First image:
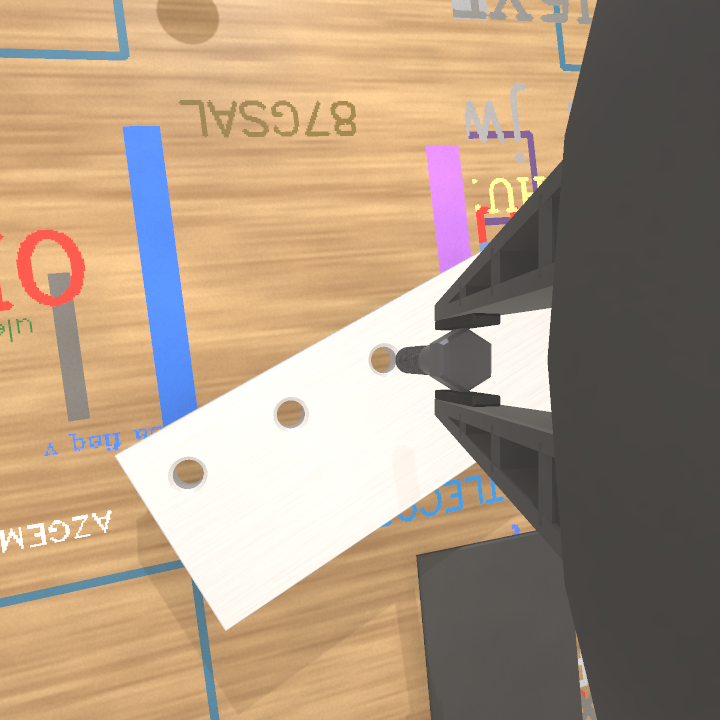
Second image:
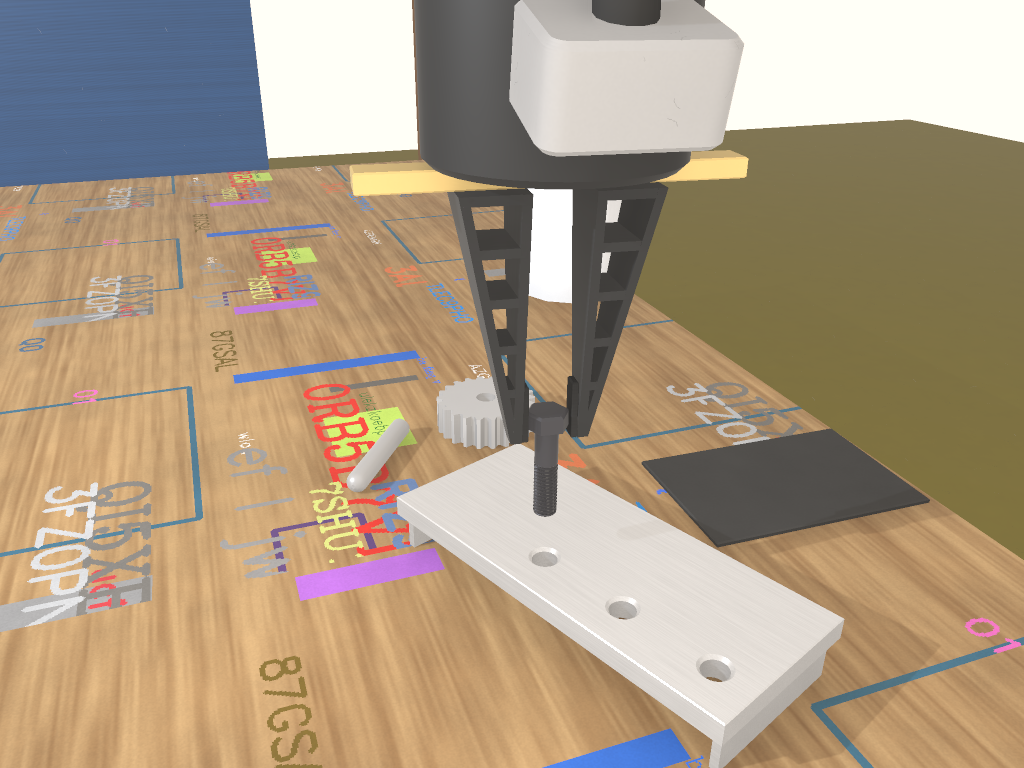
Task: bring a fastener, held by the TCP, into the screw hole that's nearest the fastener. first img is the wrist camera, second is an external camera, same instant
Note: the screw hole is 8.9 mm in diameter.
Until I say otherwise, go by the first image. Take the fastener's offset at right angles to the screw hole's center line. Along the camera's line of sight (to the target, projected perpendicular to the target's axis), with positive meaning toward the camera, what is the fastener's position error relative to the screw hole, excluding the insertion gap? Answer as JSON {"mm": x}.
{"mm": -2}
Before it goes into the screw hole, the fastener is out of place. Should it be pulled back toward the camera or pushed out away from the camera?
Pulled back
